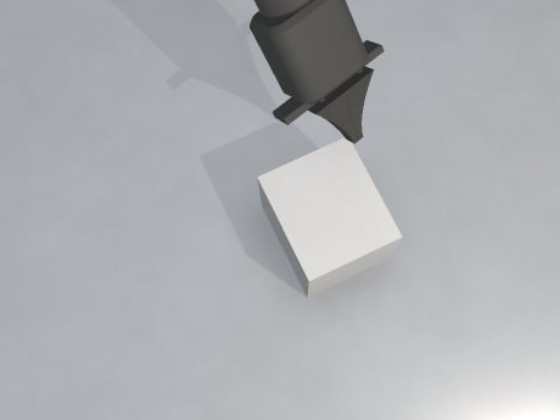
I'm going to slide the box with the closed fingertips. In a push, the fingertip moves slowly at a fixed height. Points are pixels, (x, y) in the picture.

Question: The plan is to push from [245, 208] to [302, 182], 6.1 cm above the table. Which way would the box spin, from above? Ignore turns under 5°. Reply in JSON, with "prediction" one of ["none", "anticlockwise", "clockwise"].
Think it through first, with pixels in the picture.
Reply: In the picture, it goes mostly right.
The center of mass is at [326, 220]. Projected to the push's height, it's at [328, 211].
The push's line passes above the center of mass.
Pushing right, above the center of mass, turns it clockwise.
Answer: {"prediction": "clockwise"}
